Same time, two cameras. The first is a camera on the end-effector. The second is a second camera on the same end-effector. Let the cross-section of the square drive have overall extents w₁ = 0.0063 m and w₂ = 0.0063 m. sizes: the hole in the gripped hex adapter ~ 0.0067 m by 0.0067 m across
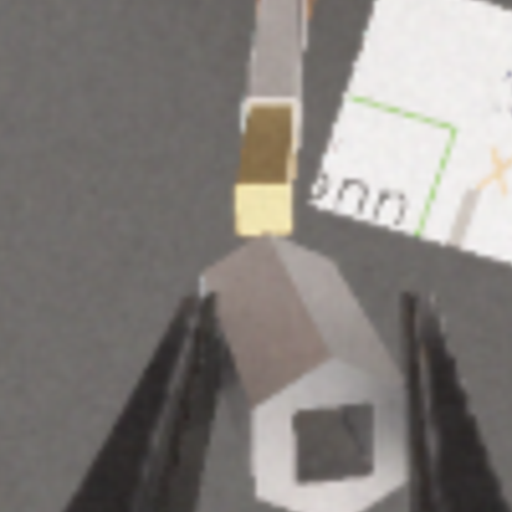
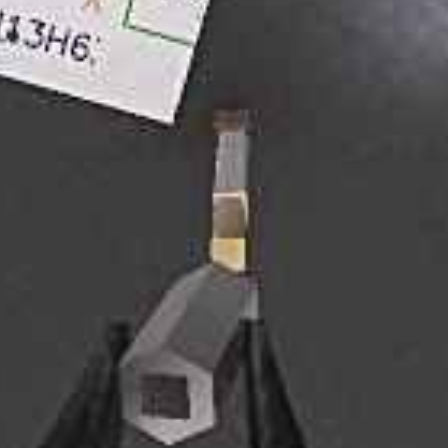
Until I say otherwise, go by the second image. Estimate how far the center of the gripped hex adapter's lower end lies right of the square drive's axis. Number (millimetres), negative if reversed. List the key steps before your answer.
Leading end at [218, 303], square drive at [228, 254]
Gap along the axis ≈ 26.0 mm
Pushed straight on, it lands at [221, 254]
Its miss has a component of 7.1 px left
Scale that way ≈ 5.22 px/mm
Offset = 7.1 / 5.22 = 1.4 mm
=> -1.4
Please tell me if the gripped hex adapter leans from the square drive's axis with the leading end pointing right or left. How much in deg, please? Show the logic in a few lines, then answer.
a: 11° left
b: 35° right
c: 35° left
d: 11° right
Leading end at [218, 303]
30 mm back along its center line: [169, 389]
If it were straight, that would be at [212, 382]
The difference has a component of 43.5 px left
At about 7.41 px/mm, that's 43.5 / 7.41 = 5.9 mm
Its rear end leans asin(5.9 / 30) = 11° that way, so its leading end points right
=> d
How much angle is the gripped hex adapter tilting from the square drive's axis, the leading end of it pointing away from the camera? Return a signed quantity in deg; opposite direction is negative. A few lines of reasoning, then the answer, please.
Leading end at [218, 303]
30 mm back along its center line: [169, 389]
If it were straight, that would be at [212, 382]
The difference has a component of 11.3 px farther from the camera
At about 6.62 px/mm, that's 11.3 / 6.62 = 1.7 mm
Its rear end leans asin(1.7 / 30) = 3° that way, so its leading end points closer to the camera
=> -3
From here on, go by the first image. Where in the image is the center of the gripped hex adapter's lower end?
[268, 300]
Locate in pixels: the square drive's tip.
[263, 209]
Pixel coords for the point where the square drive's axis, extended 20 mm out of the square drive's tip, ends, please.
[257, 276]
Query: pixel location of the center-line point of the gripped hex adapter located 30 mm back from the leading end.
[328, 432]
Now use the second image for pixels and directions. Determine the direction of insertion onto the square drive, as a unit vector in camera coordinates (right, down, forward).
[0.03, -0.26, 0.96]
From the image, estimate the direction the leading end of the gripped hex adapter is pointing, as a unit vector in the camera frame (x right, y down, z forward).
[0.23, -0.30, 0.93]
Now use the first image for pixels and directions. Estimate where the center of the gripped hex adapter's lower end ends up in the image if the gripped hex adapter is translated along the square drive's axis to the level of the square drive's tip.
[275, 209]
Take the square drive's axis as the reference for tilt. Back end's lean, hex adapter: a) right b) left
a
